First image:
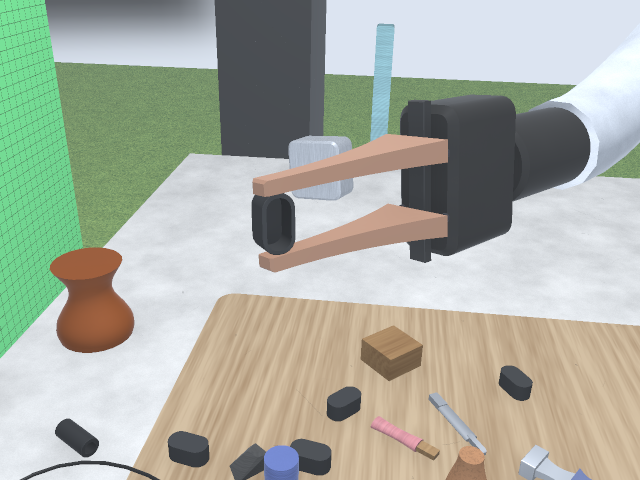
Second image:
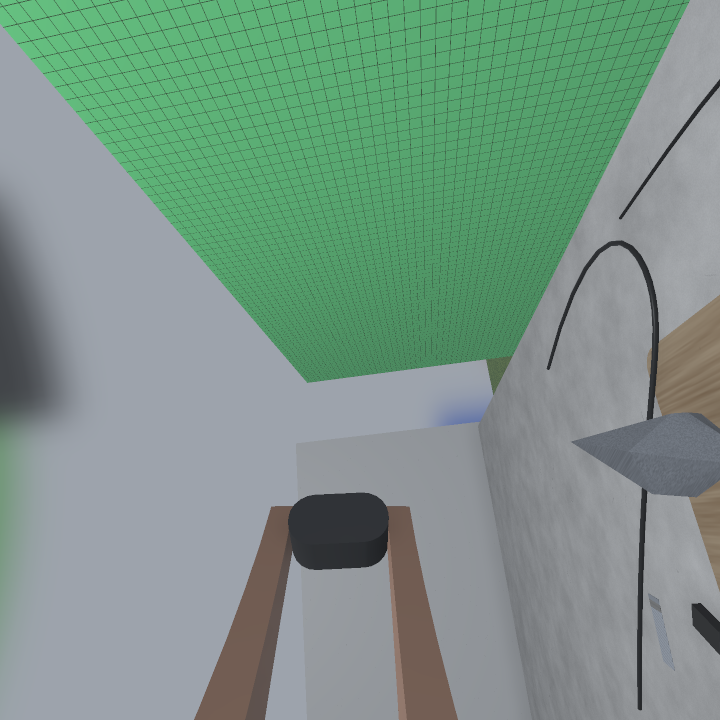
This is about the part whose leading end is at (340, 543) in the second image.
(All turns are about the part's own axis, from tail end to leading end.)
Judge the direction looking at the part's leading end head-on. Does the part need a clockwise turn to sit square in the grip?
No
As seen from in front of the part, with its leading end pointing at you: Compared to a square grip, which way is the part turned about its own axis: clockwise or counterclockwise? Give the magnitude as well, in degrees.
Clockwise, 3°
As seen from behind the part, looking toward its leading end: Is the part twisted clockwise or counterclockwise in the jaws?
Counterclockwise
